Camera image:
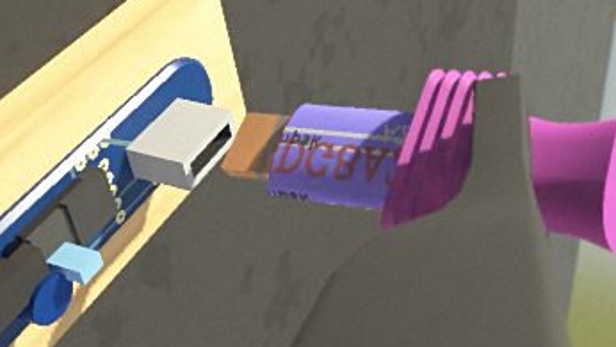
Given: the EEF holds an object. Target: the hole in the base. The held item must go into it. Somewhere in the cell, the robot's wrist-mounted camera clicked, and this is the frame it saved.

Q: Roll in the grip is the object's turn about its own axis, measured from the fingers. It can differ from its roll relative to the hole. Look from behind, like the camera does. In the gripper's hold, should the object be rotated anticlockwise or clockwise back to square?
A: It should be rotated clockwise by 27 degrees.
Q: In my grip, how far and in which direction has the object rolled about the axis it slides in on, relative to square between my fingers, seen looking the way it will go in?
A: 27° counterclockwise
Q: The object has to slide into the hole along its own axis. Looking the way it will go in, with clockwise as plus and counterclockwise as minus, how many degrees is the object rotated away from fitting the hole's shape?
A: -21°
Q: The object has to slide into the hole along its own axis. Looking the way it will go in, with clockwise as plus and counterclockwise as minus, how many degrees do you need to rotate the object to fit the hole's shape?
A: +21°
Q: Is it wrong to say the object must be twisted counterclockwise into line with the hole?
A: Yes
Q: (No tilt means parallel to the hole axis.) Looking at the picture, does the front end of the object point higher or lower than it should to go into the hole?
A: lower
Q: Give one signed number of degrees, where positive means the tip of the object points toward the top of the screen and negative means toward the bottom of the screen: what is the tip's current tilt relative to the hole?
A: -6
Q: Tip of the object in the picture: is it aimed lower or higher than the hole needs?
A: lower
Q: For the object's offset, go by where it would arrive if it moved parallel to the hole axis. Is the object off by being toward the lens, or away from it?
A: Toward the lens, 5 mm.
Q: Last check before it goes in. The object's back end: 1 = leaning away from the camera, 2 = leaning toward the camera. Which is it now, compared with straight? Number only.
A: 2
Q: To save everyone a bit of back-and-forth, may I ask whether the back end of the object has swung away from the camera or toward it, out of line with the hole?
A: Toward
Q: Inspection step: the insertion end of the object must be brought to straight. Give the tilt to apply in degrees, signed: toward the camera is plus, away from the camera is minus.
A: 6°
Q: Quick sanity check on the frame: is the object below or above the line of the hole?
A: Above
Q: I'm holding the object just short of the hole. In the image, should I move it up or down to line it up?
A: down
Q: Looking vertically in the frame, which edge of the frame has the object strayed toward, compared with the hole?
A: The top edge
